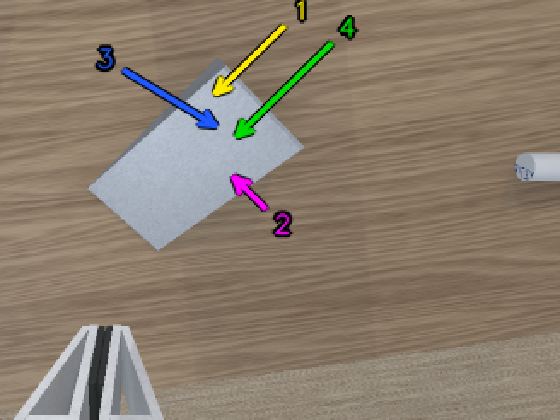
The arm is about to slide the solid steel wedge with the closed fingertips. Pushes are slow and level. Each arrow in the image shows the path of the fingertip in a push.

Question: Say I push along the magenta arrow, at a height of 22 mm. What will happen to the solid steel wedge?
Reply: It slides along with almost no turn.
